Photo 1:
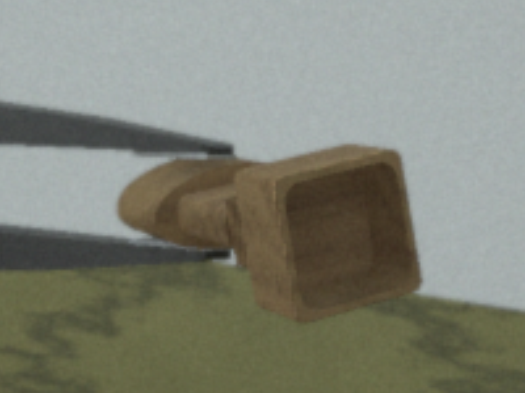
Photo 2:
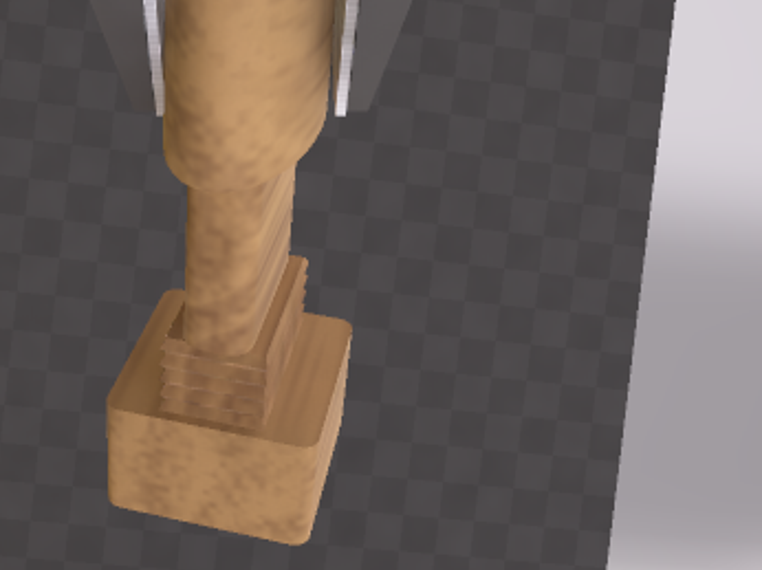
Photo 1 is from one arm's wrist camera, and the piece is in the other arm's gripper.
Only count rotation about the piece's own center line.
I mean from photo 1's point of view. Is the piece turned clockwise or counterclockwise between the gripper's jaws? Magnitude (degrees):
14° counterclockwise
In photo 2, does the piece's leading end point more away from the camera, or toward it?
away
